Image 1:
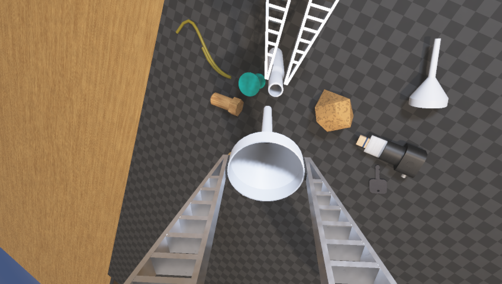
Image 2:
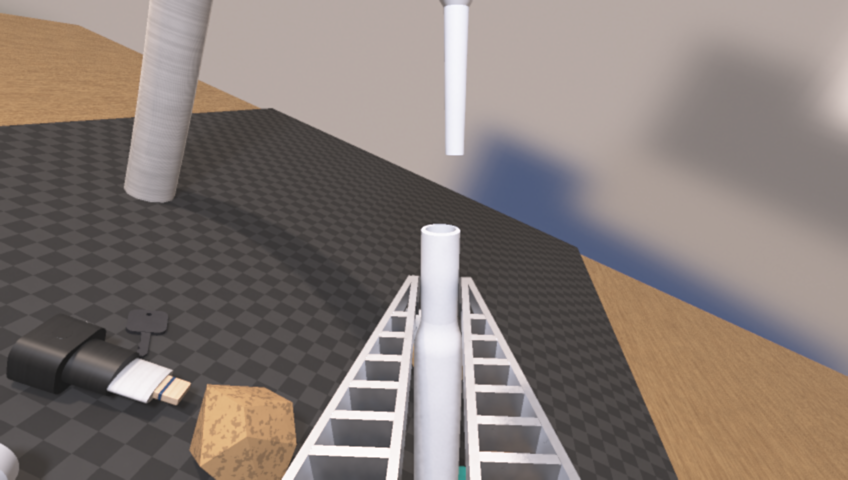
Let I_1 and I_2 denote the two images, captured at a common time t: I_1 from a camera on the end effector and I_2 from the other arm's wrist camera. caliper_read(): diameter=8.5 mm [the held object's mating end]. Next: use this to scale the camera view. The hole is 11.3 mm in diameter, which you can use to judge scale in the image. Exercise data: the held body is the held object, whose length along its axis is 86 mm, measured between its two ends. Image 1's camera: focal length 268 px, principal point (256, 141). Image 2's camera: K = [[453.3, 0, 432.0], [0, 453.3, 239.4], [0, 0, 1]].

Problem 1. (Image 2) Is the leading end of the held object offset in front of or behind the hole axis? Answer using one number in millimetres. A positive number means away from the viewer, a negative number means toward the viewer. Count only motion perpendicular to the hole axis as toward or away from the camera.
9.3
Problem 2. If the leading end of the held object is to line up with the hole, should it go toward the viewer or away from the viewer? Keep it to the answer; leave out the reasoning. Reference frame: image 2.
toward
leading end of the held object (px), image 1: (267, 109)
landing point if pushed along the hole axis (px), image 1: (268, 97)
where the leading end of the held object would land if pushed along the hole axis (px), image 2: (452, 222)
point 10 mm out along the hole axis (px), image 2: (441, 202)
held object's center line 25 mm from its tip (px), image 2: (455, 81)
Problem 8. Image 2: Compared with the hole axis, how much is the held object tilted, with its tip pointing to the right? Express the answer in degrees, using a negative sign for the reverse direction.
1
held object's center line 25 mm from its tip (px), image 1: (267, 123)
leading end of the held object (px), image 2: (454, 154)
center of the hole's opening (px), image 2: (440, 229)
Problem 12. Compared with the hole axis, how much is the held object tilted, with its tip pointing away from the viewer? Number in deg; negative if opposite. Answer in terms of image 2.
-1
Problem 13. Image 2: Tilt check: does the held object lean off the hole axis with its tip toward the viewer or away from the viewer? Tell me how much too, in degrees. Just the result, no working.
toward, 1°
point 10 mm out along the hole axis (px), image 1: (275, 94)
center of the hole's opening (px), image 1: (275, 90)
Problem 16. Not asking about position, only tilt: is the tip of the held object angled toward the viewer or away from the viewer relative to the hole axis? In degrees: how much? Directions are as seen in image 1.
toward, 1°
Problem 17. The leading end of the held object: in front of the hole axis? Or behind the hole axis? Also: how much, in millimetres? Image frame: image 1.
behind, 7.8 mm
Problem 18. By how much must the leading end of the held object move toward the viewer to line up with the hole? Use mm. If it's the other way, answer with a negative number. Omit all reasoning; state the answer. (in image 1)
7.8
